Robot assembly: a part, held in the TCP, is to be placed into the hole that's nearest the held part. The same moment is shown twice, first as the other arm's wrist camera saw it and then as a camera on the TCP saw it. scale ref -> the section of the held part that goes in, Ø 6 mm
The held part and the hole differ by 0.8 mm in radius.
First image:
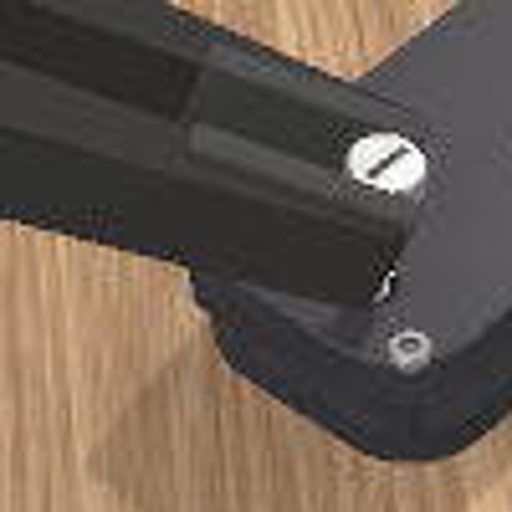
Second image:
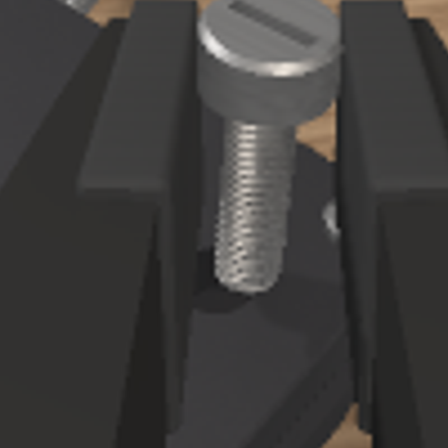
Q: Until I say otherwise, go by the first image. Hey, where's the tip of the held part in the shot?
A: [368, 287]
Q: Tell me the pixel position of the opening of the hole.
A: [375, 287]
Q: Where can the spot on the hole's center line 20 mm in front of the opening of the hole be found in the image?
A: [365, 190]
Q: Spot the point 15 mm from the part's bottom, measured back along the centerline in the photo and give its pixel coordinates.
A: [378, 222]
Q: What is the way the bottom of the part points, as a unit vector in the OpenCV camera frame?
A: [-0.18, 0.57, 0.80]
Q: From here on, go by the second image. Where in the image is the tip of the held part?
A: [247, 270]
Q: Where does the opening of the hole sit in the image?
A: [217, 280]
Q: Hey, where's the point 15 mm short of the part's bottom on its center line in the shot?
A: [259, 149]
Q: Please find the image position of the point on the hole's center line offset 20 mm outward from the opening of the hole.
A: [209, 147]
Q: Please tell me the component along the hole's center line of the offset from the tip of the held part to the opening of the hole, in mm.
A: 3
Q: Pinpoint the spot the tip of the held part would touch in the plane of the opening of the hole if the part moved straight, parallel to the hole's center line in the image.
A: [247, 286]
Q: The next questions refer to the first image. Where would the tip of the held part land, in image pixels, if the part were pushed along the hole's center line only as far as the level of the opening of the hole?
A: [369, 300]
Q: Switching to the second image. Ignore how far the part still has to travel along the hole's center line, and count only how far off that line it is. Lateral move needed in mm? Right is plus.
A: -3 mm
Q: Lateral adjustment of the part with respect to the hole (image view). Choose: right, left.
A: Left
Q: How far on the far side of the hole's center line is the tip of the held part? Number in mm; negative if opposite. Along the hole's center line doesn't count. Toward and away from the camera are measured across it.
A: -1
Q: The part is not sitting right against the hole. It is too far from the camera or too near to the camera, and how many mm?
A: Too near to the camera, by 1 mm.
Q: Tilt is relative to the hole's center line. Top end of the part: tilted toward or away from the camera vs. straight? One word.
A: away
